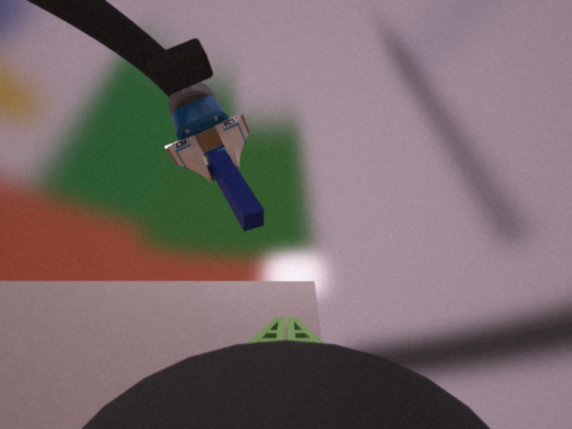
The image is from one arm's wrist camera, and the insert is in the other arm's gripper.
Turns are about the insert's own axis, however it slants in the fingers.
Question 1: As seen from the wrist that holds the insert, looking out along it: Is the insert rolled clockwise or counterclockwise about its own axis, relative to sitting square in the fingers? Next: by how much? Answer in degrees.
18° counterclockwise
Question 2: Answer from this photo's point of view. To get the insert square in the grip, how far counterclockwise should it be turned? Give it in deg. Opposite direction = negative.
18
